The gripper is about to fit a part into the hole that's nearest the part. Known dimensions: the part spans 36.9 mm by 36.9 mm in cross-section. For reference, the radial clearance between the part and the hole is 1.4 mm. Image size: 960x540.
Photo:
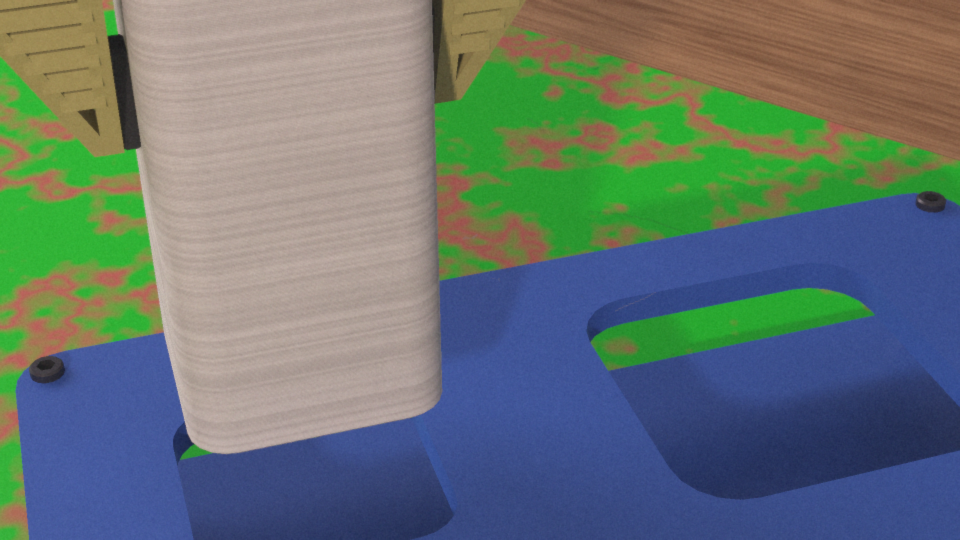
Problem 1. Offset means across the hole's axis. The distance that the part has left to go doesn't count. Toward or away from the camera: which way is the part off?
Away from the camera
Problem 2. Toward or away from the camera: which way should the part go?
Toward the camera
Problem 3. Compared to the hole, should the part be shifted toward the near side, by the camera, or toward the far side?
Toward the near side, 1 mm.
